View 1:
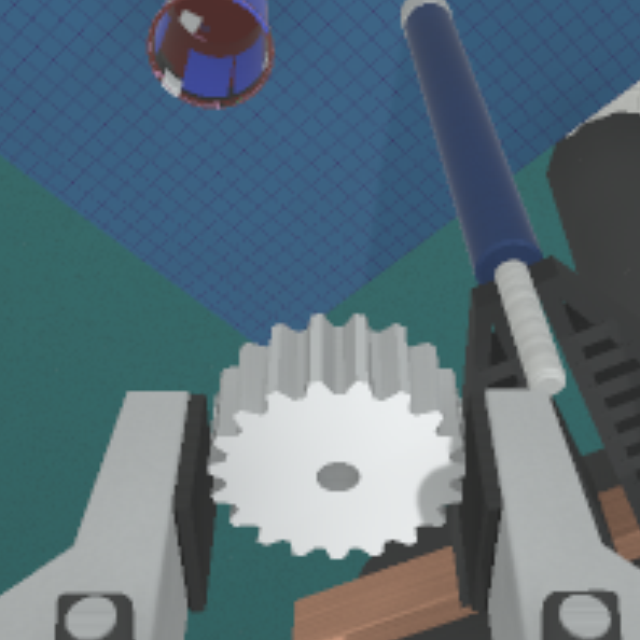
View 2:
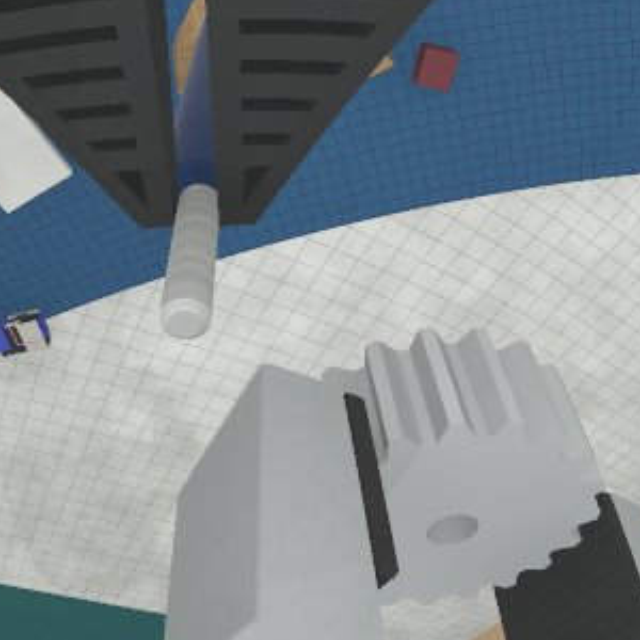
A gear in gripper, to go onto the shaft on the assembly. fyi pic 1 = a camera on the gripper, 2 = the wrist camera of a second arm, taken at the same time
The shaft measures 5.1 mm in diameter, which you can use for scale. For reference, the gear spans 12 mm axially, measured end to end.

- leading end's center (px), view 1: (337, 407)
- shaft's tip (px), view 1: (549, 387)
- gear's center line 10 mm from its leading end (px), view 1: (338, 465)
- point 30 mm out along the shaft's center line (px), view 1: (610, 570)
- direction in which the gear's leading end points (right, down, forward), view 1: [0.00, -0.63, 0.78]
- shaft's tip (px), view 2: (184, 325)
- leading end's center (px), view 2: (429, 438)
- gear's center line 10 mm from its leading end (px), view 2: (448, 513)
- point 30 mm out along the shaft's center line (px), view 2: (157, 598)
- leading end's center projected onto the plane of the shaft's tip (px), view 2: (425, 421)
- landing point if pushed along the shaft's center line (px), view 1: (336, 393)
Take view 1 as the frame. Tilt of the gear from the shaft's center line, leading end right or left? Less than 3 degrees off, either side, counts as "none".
right
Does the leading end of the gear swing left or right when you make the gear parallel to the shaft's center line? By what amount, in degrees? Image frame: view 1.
left, 4 degrees
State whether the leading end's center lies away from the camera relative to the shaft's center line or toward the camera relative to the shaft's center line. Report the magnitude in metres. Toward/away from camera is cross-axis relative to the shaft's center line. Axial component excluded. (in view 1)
toward, 0.007 m
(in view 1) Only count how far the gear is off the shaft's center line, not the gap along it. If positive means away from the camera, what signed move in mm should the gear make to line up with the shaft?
+7 mm
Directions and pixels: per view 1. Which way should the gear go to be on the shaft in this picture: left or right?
right
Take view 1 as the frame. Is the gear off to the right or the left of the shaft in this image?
The left
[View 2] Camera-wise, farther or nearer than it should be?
Farther
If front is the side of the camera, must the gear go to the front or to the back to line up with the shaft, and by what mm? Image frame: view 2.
To the front, 16 mm.
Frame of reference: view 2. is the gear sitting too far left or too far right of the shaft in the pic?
too far right
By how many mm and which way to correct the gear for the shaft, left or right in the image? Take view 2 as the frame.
24 mm left
